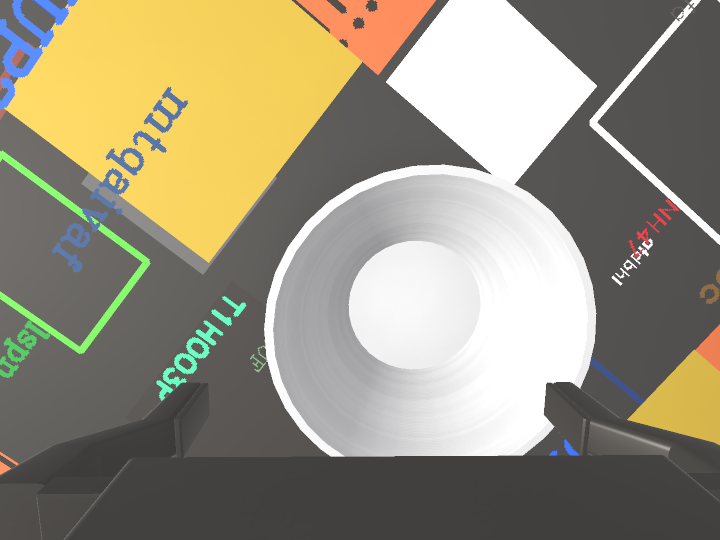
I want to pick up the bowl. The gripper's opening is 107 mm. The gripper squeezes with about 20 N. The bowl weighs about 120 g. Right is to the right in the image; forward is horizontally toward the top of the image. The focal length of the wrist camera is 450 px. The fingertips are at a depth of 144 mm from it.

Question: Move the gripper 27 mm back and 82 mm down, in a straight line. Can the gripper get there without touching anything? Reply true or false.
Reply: false
